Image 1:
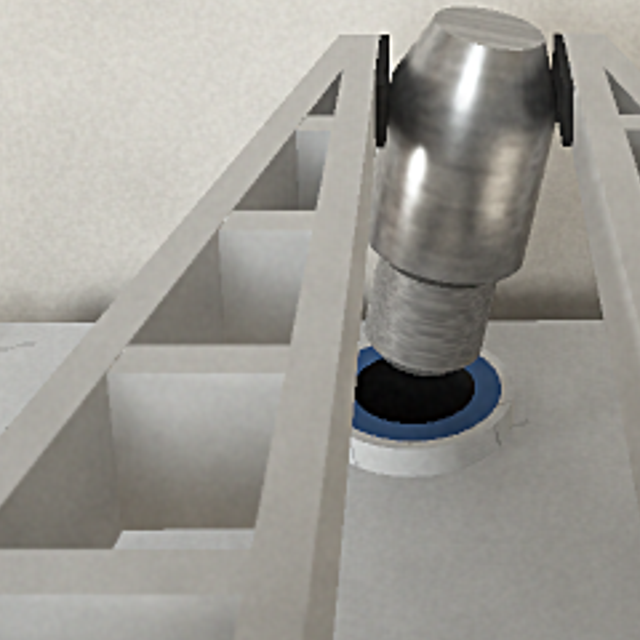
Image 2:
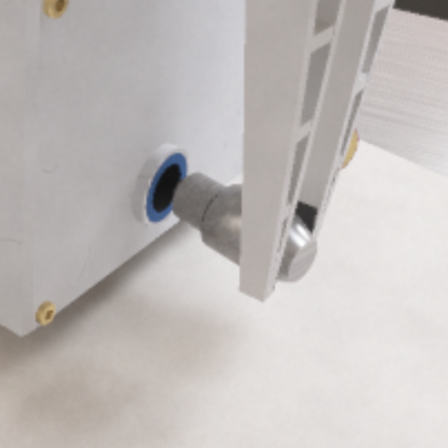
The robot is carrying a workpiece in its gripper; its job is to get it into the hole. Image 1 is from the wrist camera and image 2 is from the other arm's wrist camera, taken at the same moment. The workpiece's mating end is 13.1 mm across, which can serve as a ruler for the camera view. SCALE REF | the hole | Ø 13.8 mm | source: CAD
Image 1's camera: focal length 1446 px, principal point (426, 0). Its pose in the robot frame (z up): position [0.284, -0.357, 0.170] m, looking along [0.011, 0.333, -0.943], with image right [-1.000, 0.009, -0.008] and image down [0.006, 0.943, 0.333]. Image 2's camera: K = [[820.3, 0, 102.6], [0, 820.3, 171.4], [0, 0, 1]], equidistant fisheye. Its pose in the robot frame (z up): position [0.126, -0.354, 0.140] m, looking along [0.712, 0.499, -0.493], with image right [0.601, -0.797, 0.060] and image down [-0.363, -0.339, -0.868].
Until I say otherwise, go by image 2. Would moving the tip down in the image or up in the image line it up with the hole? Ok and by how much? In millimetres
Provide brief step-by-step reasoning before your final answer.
Tip at (184, 191), hole at (167, 188)
Gap along the axis ≈ 5.6 mm
Pushed straight in, it lands at (166, 184)
Its miss has a component of 3.0 px up in the image
Scale that way ≈ 3.82 px/mm
Offset = 3.0 / 3.82 = 0.8 mm
Answer: Down, 0.8 mm
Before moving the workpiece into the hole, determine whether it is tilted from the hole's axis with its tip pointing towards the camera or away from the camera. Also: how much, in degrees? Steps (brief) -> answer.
If it were straight, the workpiece would be seen about 66° from end-on
It's seen about 57° from end-on
Its rear end leans 66 - 57 = 9° towards the camera, so its tip points away from the camera
Answer: Away, 9°
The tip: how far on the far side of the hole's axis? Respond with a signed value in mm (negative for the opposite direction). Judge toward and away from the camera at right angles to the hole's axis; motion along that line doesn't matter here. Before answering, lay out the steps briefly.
Image 2: tip at (184, 191), hole at (167, 188)
Image 1: tip at (419, 351), hole at (413, 387)
Let g be the gap along the axis, d the offset away from image 2's camera, and s the offset downward in image 2
s ≈ -0.8 mm
In image 2 it looks 4.4 mm out along the axis: 0.9 g + 0.43 d = 4.4
In image 1 it looks 0.7 mm across the axis (right is positive): -0.82 d + 0.58 s = 0.7
Solving: g = 5.6 mm, d = -1.4 mm
Answer: -1.4
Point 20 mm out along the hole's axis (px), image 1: (411, 228)
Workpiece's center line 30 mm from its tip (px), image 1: (472, 104)
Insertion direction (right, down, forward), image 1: [0.01, 0.94, 0.33]
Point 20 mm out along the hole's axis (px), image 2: (232, 215)
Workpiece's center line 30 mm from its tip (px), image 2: (274, 245)
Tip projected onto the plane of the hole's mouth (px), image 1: (420, 394)
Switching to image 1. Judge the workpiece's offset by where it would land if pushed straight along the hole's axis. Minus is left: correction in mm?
-0.7 mm
